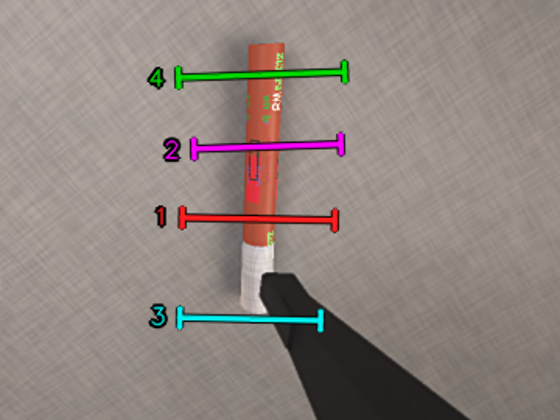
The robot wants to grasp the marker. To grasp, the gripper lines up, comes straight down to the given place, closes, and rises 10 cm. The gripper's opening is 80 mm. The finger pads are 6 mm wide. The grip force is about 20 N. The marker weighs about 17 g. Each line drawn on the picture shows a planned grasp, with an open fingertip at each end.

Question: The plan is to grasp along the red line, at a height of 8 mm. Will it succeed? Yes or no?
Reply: Yes
